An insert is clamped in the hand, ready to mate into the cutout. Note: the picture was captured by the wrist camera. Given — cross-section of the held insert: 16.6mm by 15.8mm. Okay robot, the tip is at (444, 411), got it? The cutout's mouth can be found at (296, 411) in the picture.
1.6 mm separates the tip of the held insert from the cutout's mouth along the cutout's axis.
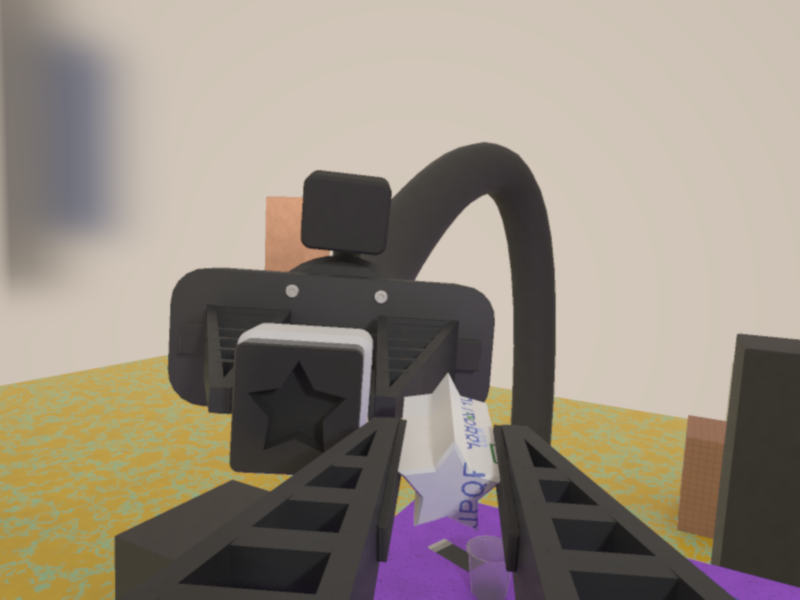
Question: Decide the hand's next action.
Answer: Swing the insert's back end 5° right and 11° up in the image, pivoting on its tip. Move the insert 30 mm left. Then push it straight in.
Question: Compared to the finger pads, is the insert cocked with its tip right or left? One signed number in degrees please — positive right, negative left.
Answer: -3
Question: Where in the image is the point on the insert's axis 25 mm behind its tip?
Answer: (448, 479)
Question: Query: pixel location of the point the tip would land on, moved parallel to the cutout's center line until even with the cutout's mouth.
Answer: (443, 409)
